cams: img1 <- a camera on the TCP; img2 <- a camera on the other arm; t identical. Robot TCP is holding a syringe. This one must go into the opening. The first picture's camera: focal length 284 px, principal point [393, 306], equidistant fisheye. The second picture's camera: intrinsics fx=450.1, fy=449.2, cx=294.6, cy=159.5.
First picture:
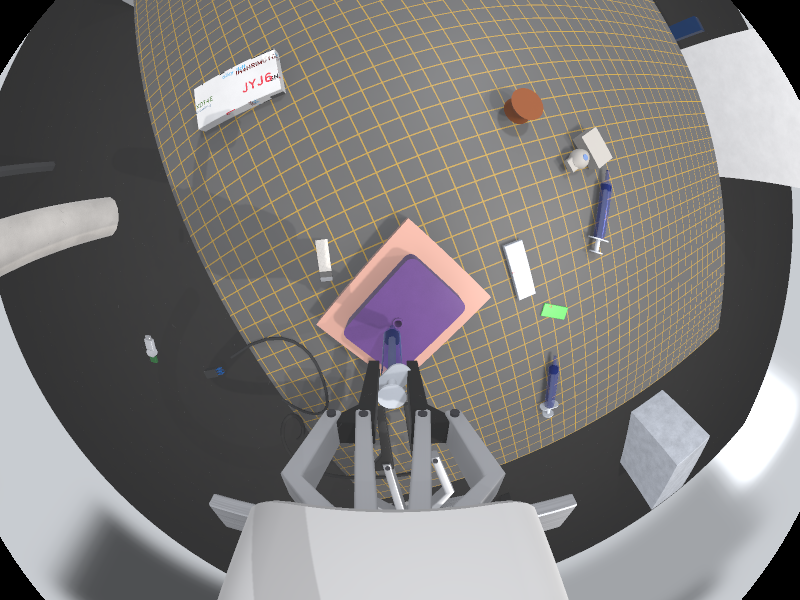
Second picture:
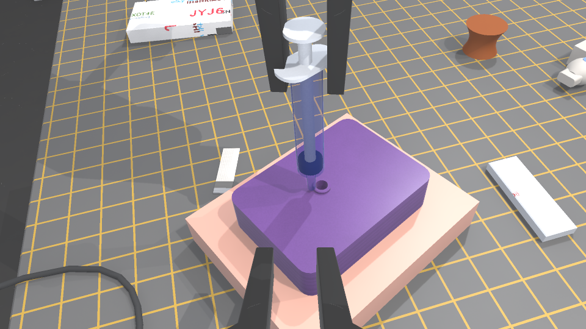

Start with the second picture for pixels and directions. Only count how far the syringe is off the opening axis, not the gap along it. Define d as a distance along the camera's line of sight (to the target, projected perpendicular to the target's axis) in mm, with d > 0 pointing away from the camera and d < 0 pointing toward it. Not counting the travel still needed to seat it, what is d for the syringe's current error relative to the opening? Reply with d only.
-2
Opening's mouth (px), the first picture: [398, 323]
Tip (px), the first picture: [392, 327]
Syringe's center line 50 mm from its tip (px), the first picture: [392, 356]
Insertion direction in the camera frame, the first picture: [0.00, -0.34, 0.94]
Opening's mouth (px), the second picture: [321, 185]
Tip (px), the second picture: [311, 187]
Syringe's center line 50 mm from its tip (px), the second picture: [308, 117]
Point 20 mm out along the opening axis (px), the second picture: [321, 159]
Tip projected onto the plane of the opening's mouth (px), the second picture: [311, 188]
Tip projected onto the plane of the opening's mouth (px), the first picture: [392, 326]
